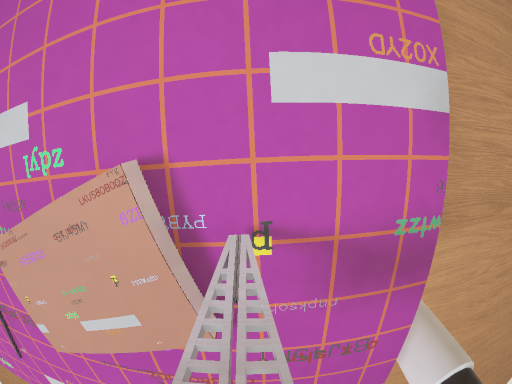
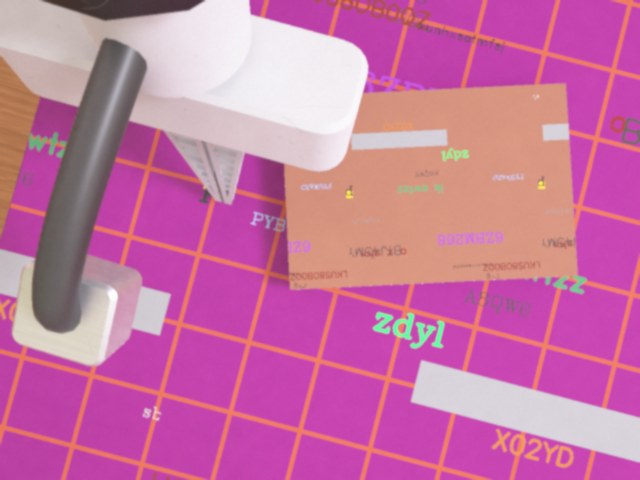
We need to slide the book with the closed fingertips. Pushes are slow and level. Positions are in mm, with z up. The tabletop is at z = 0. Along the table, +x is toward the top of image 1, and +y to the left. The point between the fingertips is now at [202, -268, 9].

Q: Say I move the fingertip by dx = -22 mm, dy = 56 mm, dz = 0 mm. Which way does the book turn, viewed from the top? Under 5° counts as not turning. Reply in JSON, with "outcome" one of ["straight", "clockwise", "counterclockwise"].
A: {"outcome": "straight"}

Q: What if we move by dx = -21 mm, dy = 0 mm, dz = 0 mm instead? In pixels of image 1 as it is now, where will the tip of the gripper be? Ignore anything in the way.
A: [240, 271]

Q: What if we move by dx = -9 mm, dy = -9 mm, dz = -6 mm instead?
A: [255, 247]
